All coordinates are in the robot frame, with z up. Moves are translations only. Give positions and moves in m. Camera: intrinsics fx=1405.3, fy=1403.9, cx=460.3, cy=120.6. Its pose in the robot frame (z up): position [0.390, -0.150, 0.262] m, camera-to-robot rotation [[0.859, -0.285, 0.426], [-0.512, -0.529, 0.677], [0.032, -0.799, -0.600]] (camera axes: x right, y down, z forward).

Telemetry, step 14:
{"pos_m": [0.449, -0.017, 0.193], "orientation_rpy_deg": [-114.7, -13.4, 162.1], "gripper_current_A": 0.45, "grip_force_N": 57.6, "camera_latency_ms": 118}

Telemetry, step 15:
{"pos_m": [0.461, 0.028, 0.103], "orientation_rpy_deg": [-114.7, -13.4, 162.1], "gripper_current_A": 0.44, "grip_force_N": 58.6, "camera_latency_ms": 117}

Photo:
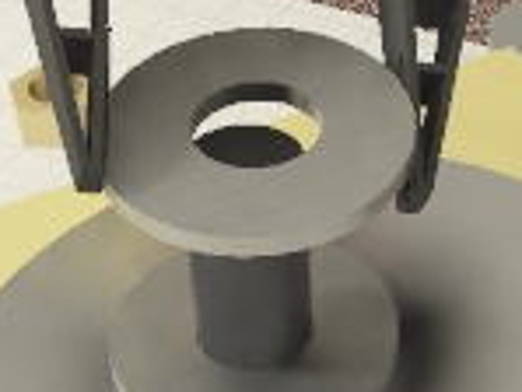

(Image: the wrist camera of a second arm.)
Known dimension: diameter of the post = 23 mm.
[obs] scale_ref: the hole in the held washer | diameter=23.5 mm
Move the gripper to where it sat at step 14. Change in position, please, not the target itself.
[-0.012, -0.045, 0.090]
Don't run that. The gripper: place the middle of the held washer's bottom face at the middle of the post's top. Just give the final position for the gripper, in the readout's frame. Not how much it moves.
[0.458, 0.029, 0.099]
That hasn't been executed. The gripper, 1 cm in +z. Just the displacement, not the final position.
[0.000, 0.000, 0.010]
